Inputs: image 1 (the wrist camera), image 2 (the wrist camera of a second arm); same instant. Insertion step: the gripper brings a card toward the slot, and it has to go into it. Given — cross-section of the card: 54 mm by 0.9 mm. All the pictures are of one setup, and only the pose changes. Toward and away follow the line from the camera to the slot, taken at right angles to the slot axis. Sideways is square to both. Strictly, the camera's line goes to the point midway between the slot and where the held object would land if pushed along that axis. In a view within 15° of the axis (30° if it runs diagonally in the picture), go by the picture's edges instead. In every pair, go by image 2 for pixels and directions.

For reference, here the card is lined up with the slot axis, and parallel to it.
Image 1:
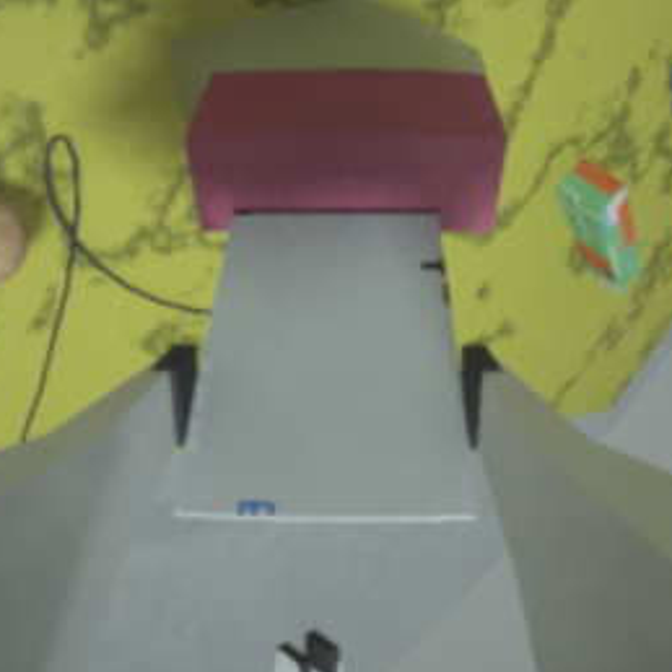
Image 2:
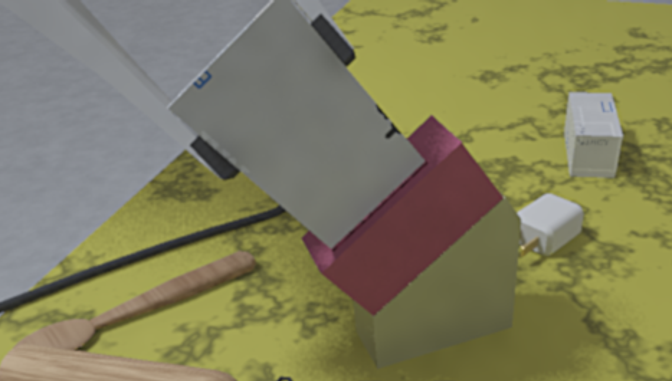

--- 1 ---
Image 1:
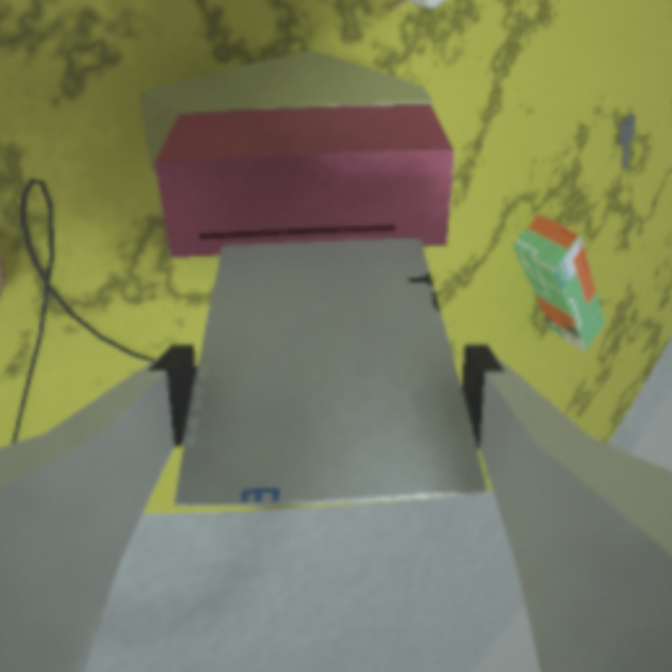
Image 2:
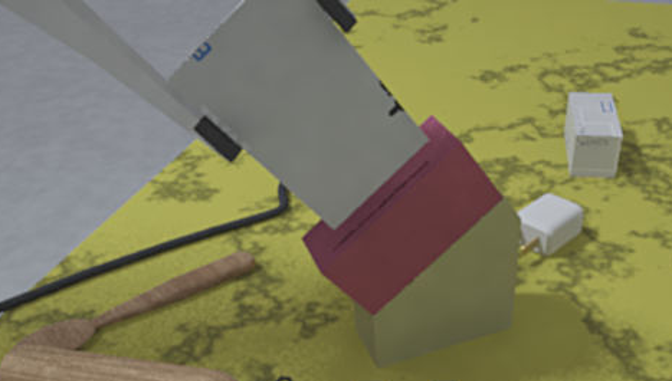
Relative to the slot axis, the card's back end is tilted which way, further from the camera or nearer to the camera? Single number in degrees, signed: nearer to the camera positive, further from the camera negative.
-0.7

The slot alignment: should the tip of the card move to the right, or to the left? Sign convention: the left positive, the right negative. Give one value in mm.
6.8
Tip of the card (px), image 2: (380, 185)
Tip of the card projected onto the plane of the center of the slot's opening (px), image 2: (390, 195)

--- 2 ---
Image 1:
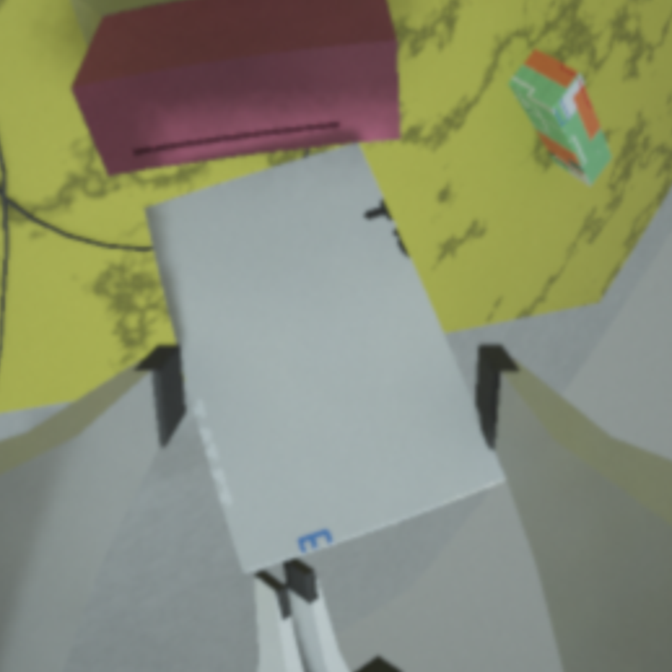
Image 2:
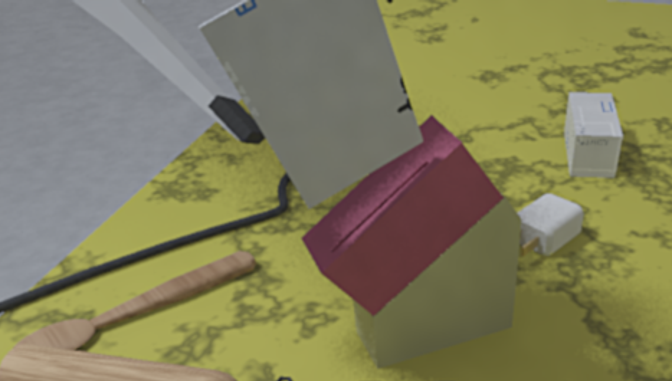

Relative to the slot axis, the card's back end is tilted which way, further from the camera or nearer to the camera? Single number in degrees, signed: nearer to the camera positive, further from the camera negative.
14.6

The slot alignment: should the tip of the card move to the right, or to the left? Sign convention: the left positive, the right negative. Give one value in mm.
5.5
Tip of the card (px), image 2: (366, 174)
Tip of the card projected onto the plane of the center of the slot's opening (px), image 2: (388, 197)

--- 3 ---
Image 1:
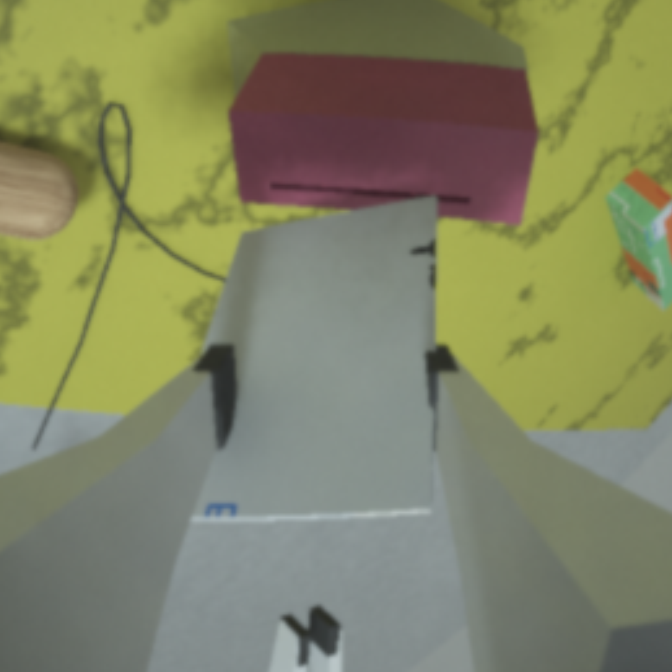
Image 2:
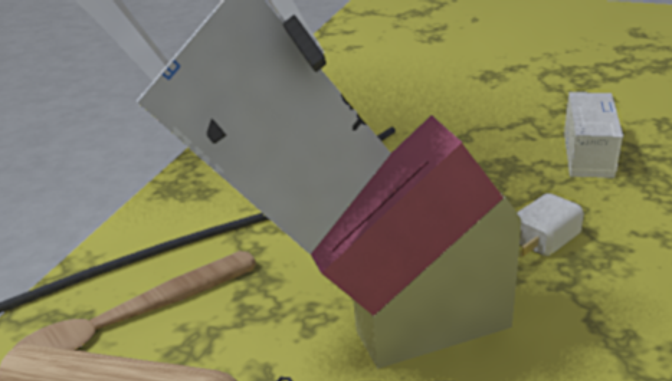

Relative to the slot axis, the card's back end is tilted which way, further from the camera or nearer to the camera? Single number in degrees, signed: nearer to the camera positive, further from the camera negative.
0.1

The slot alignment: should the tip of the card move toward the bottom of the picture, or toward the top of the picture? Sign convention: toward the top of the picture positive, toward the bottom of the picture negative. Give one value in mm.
7.4
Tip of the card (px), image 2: (350, 203)
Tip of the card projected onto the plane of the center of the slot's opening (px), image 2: (366, 218)

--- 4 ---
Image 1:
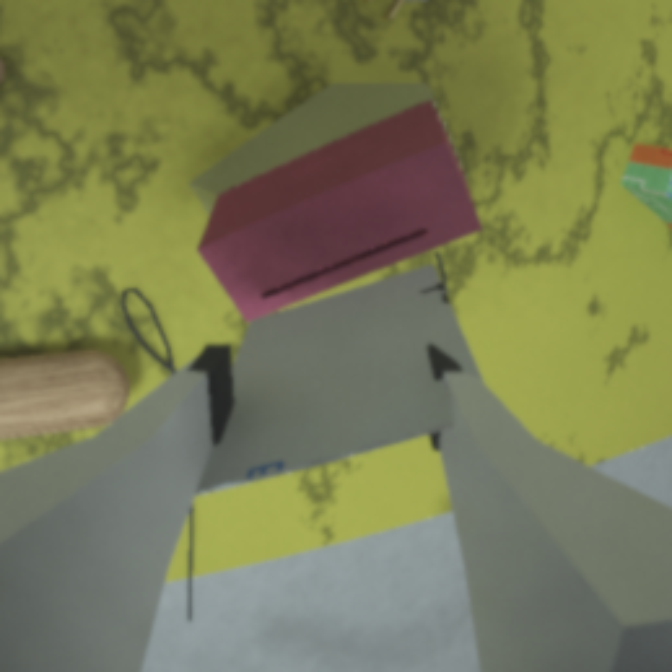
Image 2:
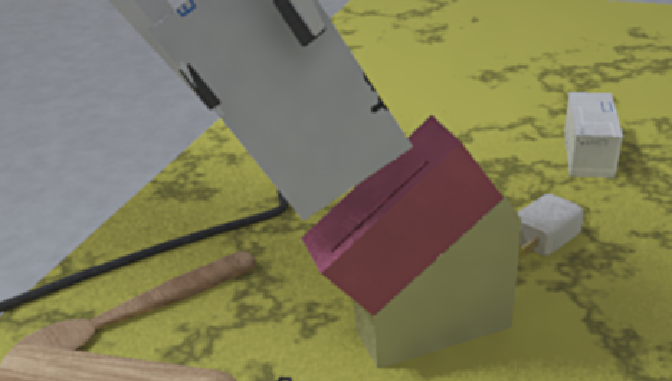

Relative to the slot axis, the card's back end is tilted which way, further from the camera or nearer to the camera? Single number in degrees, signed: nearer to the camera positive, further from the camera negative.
-14.5

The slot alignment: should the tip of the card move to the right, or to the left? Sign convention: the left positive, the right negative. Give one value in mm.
0.2
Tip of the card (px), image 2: (357, 184)
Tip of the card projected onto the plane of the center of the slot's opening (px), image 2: (379, 206)

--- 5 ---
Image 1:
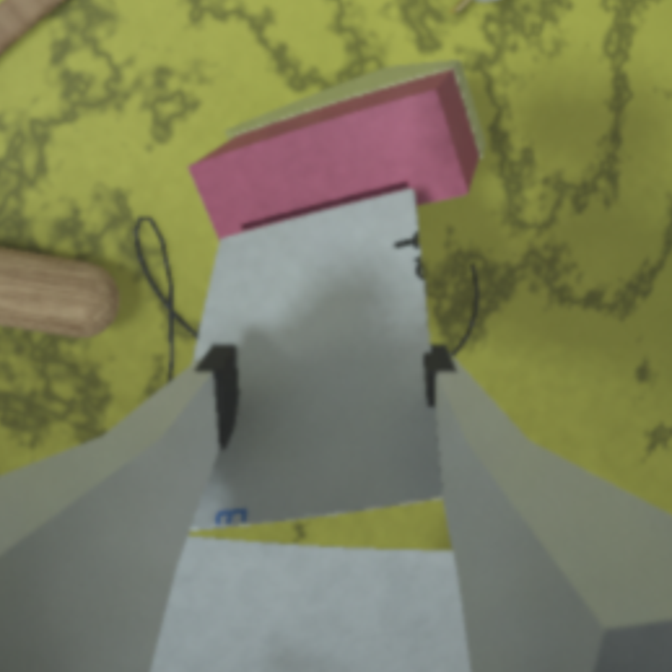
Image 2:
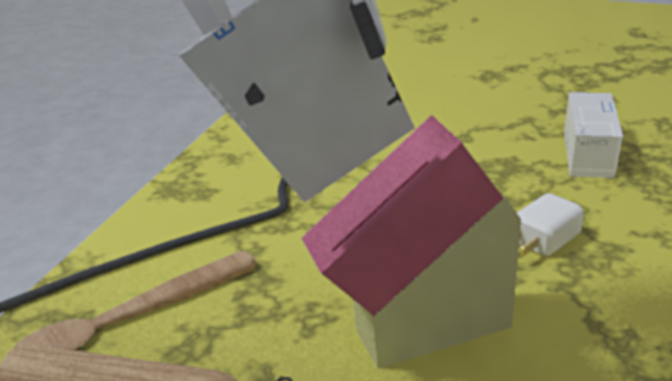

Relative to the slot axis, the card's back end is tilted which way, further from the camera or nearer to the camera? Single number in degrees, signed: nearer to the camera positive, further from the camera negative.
20.3

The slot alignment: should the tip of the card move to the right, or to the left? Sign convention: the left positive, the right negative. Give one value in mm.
6.2
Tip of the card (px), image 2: (359, 165)
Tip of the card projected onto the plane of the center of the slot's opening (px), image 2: (386, 193)
